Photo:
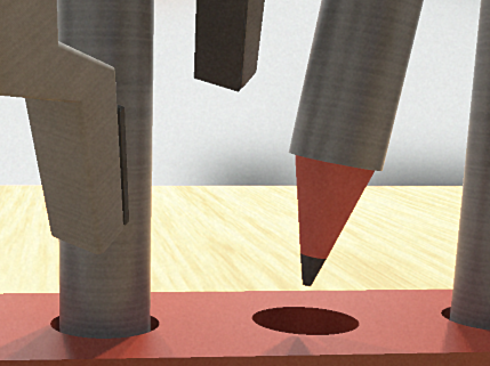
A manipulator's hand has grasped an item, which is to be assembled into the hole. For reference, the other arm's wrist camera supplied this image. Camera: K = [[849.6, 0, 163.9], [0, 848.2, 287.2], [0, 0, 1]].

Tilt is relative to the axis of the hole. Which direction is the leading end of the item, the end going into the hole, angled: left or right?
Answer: left
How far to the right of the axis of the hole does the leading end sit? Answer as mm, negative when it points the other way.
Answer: -0.1
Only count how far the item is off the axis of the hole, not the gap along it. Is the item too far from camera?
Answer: No
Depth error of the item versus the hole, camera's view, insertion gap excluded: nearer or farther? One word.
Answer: nearer
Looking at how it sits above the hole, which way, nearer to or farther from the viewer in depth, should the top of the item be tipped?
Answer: Toward the viewer
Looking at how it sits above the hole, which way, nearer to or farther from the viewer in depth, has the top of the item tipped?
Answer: Away from the viewer
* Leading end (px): (306, 285)
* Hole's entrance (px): (305, 320)
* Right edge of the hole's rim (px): (359, 323)
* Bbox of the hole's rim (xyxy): [251, 306, 359, 335]
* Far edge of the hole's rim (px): (305, 307)
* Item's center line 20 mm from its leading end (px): (330, 182)
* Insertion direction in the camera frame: [-0.02, 0.97, 0.23]
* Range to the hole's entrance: 17.1 cm
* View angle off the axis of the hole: 75 deg
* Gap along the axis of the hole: 8.1 mm
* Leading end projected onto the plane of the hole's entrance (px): (304, 325)
